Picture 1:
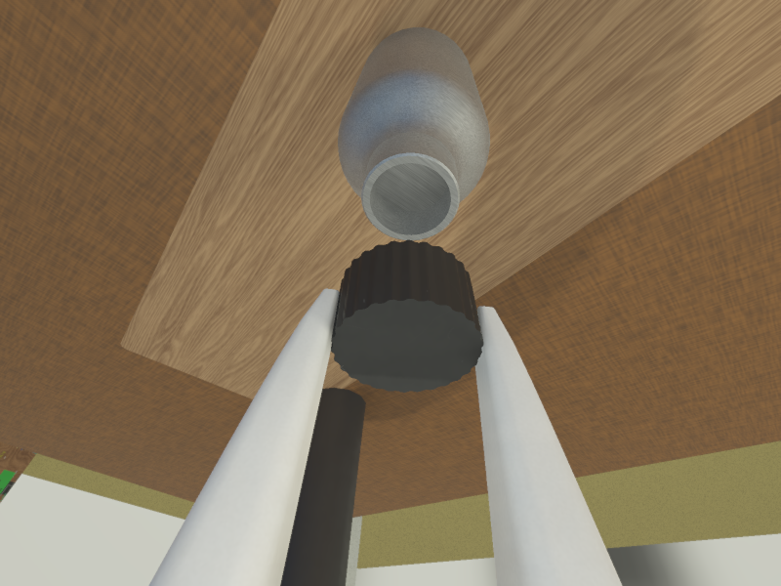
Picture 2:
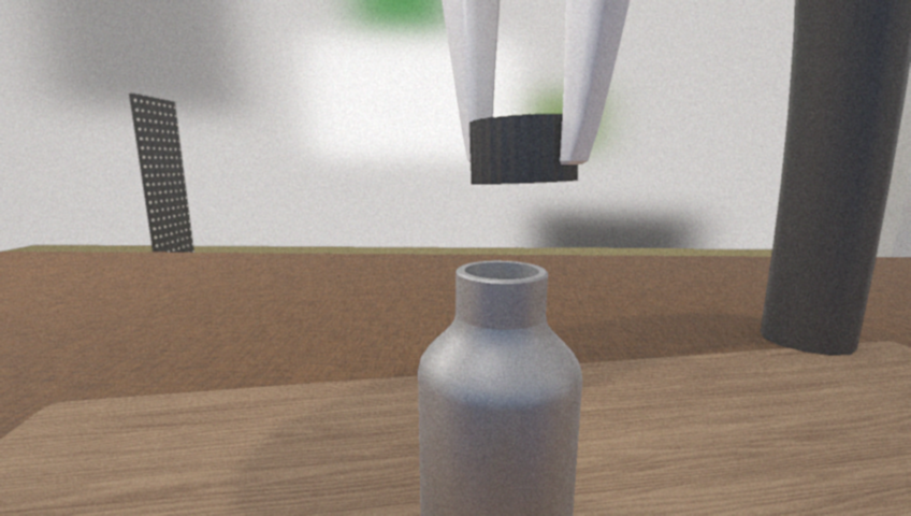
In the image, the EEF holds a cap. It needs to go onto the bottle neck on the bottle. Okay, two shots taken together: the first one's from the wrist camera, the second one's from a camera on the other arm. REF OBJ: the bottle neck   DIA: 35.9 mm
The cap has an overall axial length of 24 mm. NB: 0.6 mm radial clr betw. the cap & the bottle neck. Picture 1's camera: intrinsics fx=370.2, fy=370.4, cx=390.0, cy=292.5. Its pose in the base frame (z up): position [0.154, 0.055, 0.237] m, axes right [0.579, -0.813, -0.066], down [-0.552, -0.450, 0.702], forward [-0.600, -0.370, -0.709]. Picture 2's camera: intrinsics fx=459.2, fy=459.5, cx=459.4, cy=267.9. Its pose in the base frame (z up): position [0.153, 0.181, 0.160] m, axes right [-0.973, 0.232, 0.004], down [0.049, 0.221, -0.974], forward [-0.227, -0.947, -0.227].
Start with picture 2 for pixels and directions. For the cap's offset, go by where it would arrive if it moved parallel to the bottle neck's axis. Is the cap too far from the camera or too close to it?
Too far from the camera, by 11 mm.
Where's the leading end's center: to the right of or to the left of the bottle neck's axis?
right
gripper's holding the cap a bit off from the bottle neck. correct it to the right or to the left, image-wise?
to the left
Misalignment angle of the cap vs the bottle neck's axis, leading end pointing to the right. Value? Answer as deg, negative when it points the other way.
3
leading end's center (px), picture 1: (405, 293)
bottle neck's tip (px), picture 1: (410, 201)
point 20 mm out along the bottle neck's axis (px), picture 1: (408, 234)
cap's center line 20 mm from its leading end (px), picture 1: (406, 341)
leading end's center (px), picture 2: (523, 182)
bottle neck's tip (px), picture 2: (501, 270)
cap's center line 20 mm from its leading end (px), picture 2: (523, 130)
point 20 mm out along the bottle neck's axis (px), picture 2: (503, 219)
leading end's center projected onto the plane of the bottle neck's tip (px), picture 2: (520, 264)
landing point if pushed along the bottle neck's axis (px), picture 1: (408, 232)
